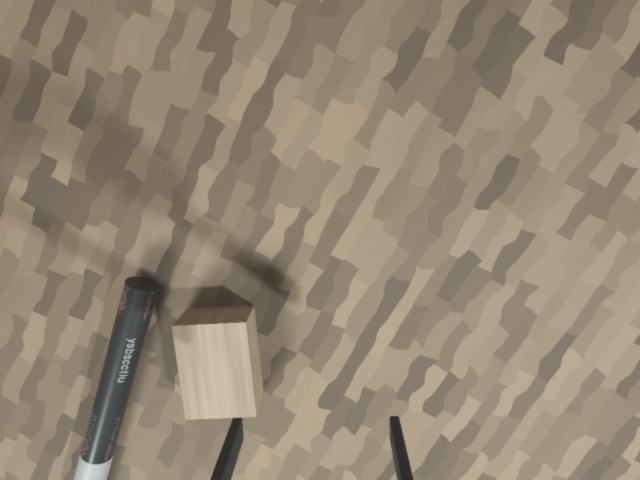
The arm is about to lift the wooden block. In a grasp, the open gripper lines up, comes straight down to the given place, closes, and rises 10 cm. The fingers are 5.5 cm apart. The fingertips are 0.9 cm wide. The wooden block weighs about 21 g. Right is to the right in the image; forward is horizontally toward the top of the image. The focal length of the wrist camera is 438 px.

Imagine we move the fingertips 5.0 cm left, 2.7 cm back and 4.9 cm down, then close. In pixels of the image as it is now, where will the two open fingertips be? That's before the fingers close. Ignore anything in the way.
(168, 410) and (276, 409)

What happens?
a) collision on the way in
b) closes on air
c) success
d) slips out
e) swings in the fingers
c

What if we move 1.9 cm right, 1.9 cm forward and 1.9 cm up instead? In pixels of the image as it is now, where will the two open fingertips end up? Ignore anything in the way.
(288, 413) and (458, 412)

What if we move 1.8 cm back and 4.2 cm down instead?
(262, 404) and (377, 403)

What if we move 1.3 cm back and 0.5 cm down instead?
(247, 448) and (386, 448)

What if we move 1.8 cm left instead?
(195, 426) and (339, 425)

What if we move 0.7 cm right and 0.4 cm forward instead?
(261, 419) and (408, 418)
